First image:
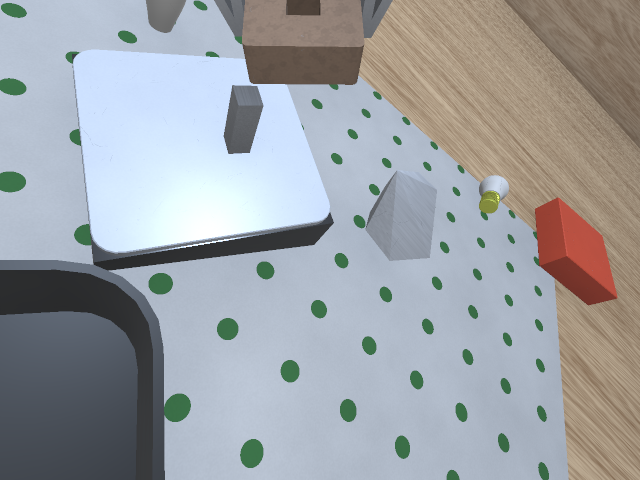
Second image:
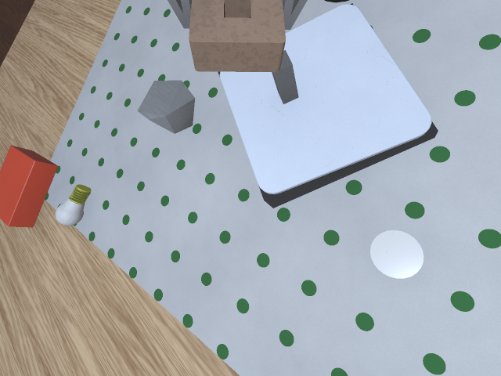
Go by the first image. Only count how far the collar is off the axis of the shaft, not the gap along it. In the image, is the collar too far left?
No

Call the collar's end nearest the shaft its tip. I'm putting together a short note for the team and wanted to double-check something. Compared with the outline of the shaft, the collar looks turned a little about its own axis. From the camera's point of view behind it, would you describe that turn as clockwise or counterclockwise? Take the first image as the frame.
Clockwise

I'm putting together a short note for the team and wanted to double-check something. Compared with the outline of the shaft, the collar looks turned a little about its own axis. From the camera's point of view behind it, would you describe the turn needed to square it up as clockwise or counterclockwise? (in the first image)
Counterclockwise

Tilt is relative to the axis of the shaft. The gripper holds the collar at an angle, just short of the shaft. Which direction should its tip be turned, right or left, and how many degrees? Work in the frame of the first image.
Left, 17 degrees

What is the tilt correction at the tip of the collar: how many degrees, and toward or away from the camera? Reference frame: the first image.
8° toward the camera

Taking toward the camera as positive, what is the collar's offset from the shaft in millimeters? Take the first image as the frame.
-7 mm

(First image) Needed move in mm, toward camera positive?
7 mm

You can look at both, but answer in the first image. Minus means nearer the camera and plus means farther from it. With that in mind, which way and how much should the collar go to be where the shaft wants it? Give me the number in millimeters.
-7 mm
